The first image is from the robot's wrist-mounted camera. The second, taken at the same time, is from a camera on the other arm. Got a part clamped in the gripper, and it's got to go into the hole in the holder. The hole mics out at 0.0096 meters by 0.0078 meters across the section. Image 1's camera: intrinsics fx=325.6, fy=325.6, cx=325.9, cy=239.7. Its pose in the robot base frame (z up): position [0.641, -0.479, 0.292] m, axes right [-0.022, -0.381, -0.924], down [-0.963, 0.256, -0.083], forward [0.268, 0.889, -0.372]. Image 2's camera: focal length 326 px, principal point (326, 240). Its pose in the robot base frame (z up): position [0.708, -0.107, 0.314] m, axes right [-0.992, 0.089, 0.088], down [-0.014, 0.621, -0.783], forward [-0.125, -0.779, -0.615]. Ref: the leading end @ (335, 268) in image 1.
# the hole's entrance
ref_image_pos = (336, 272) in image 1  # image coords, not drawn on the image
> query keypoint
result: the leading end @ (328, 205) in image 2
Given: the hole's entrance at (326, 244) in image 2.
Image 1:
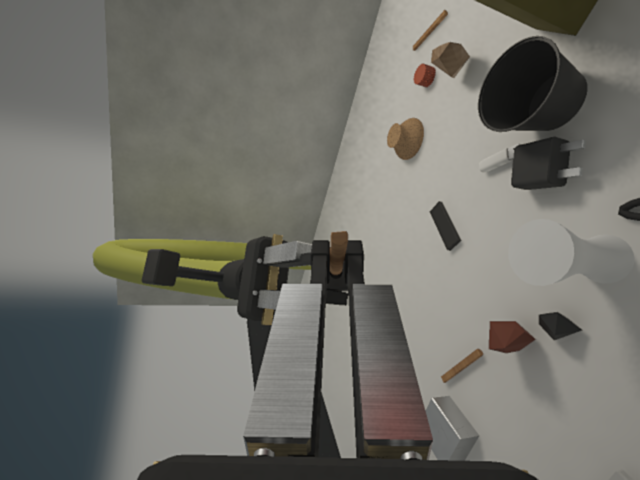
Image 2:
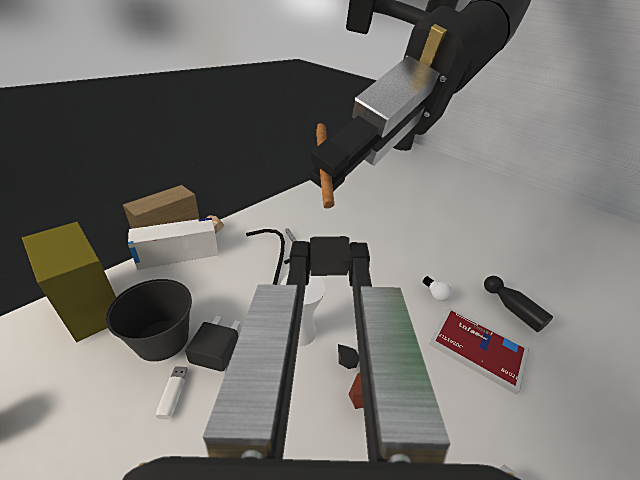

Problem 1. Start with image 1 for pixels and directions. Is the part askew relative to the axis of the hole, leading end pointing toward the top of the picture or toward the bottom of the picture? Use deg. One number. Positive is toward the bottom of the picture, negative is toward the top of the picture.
2

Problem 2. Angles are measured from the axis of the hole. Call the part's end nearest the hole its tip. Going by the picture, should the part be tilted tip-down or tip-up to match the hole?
tip-up

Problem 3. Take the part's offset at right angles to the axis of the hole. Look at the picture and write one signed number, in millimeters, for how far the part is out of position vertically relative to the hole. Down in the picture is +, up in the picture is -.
+2.1 mm

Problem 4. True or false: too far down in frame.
True

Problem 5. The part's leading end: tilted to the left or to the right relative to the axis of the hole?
Left

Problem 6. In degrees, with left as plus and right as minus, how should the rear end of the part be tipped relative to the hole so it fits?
+2°
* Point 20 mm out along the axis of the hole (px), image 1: (335, 267)
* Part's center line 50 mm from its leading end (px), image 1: (338, 247)
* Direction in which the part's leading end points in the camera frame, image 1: [0.00, 0.30, 0.95]
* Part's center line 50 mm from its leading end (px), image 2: (322, 147)
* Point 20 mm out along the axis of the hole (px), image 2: (325, 215)
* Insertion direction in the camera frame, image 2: [0.05, 0.89, -0.46]
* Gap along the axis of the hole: 27.9 mm
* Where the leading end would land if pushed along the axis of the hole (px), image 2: (330, 244)
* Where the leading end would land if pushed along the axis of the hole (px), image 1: (336, 275)
